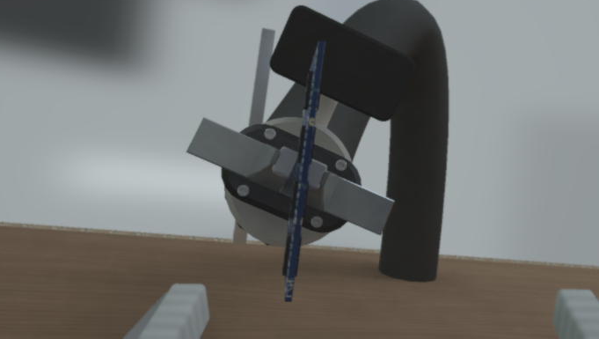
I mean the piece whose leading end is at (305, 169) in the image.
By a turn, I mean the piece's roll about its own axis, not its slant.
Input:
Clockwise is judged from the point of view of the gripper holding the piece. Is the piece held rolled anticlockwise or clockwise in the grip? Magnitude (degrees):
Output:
17 degrees clockwise

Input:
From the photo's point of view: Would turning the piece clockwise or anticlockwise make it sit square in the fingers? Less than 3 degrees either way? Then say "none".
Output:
Clockwise

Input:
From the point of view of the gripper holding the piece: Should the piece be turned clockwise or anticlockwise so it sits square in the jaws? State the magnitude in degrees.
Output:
17 degrees anticlockwise

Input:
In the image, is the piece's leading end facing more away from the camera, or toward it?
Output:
Toward
